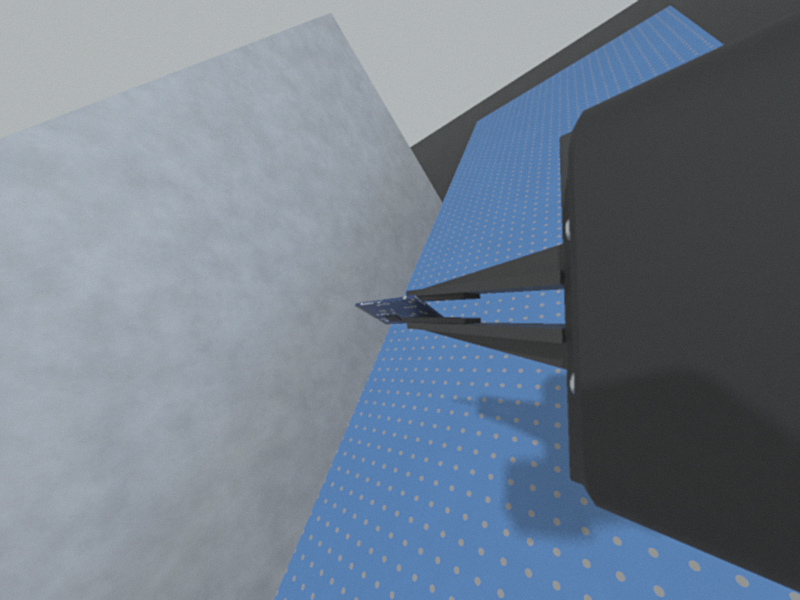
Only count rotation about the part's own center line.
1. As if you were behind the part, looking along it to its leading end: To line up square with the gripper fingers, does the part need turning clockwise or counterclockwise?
Counterclockwise
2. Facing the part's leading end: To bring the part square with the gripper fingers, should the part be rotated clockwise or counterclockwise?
Clockwise
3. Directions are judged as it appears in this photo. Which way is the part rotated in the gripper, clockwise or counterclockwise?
Clockwise
